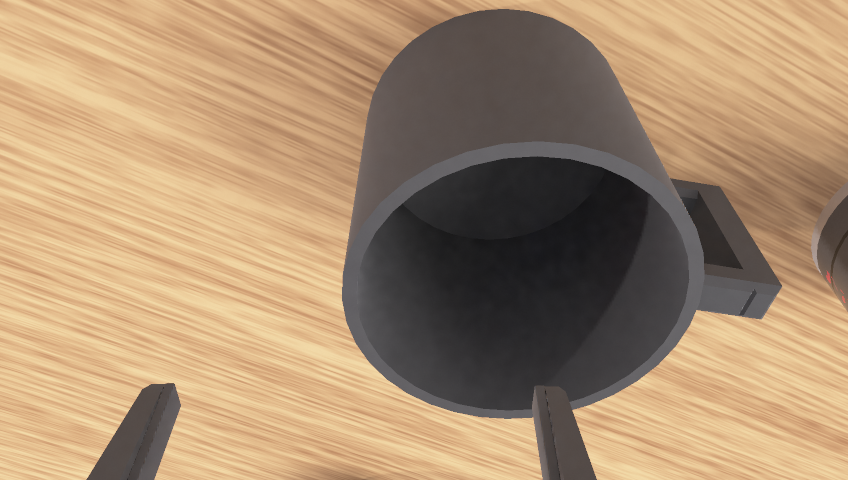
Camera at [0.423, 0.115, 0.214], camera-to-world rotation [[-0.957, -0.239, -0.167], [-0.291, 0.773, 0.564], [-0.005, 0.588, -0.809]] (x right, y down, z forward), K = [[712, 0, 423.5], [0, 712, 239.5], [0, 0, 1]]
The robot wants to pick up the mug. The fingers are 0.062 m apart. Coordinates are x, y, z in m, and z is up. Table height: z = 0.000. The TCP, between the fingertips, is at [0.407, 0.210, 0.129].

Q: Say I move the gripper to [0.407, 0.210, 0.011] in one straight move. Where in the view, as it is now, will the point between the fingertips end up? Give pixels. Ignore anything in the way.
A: [387, 102]

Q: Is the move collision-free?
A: Yes.
